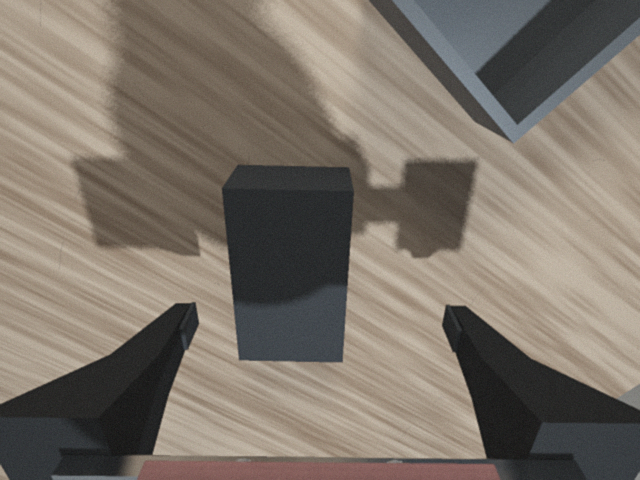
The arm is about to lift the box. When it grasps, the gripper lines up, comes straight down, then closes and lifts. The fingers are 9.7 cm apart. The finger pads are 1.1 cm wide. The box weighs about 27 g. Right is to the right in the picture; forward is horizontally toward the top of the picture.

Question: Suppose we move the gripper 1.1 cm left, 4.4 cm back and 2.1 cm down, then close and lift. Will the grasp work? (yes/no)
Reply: no

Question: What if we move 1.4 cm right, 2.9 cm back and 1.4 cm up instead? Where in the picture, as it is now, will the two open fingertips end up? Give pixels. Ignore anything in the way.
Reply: (234, 391) and (478, 394)

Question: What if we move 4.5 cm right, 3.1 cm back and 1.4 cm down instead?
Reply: (313, 346) and (522, 348)

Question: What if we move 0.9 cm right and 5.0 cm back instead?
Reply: (234, 400) and (448, 402)

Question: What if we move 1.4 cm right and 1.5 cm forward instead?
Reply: (228, 280) and (486, 282)

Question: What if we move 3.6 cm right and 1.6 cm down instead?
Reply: (291, 289) and (516, 291)

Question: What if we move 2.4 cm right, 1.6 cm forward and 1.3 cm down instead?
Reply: (261, 261) and (500, 263)

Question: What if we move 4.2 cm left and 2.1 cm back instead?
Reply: (104, 351) and (335, 354)
